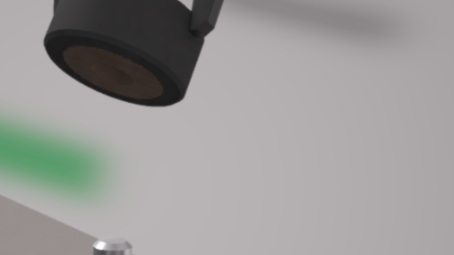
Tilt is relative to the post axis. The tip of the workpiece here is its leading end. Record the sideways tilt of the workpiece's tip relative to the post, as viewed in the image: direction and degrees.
Left, 19°
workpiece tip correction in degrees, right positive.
19
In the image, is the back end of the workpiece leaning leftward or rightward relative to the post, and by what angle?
Rightward, 19°
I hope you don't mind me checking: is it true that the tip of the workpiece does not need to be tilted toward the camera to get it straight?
Yes
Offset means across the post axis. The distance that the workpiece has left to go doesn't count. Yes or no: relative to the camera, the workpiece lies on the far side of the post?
Yes
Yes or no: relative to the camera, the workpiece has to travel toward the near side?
Yes
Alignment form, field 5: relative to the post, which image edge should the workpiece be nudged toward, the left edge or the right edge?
Right edge
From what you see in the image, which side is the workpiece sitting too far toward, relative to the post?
The left
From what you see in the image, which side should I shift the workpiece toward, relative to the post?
The right
